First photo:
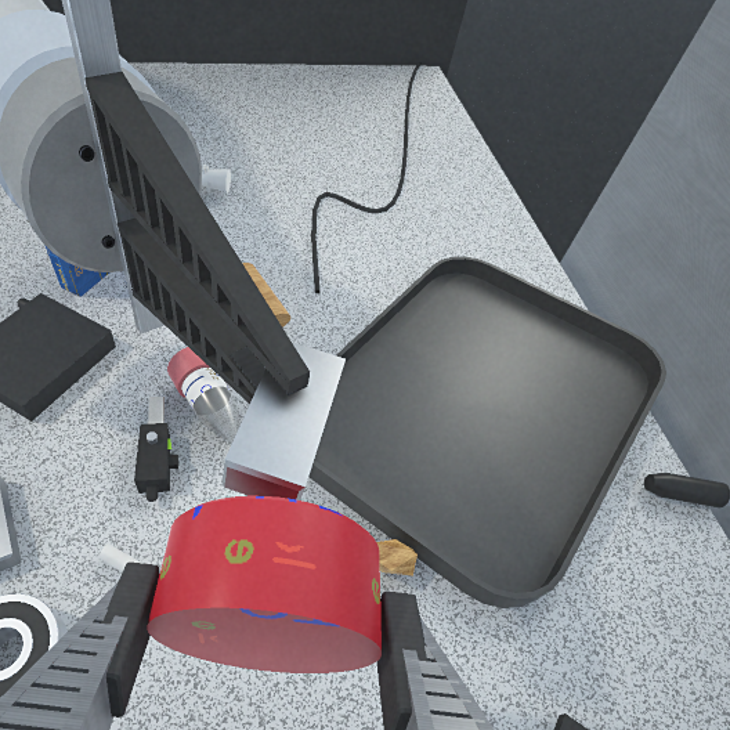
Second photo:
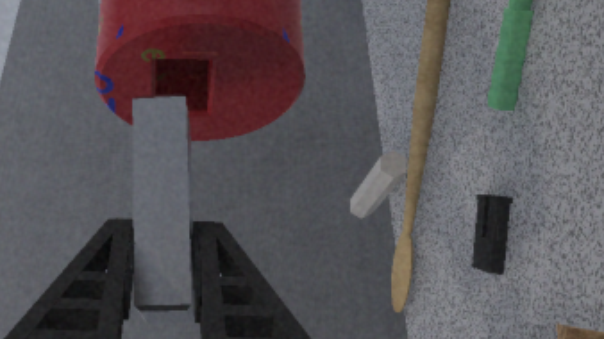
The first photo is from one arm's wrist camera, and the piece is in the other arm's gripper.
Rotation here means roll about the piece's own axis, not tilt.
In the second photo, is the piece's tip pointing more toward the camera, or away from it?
away
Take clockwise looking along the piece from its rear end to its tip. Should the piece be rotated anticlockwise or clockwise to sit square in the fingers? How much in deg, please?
5° clockwise
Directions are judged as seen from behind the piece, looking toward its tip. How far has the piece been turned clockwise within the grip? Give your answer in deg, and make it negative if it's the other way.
-5
